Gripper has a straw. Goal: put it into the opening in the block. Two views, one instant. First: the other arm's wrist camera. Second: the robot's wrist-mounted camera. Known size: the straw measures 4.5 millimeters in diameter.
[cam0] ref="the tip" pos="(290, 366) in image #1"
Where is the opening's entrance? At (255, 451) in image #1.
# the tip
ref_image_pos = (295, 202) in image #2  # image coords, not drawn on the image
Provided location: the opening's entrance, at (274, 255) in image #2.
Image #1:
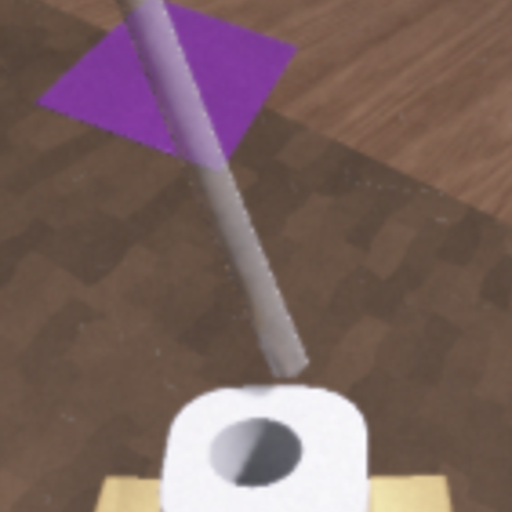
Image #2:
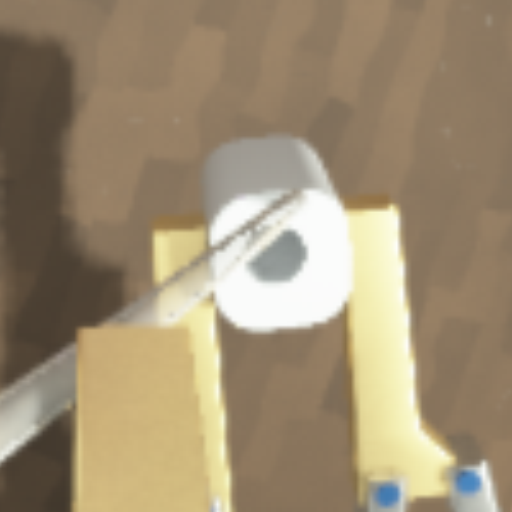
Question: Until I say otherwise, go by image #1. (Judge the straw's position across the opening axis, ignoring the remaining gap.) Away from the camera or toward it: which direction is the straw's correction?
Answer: Toward the camera.
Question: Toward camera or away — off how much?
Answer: 9.6 mm away from the camera.
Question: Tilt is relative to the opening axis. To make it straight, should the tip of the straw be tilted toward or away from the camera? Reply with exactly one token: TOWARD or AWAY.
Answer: AWAY
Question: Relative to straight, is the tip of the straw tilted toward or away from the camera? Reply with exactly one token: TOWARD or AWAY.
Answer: TOWARD
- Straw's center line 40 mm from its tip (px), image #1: (161, 57)
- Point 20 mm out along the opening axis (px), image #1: (238, 318)
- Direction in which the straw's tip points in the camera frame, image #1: [0.32, 0.88, 0.36]
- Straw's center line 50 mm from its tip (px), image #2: (218, 263)
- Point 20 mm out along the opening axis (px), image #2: (286, 298)
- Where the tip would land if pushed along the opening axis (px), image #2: (293, 195)
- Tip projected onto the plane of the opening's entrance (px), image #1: (292, 389)
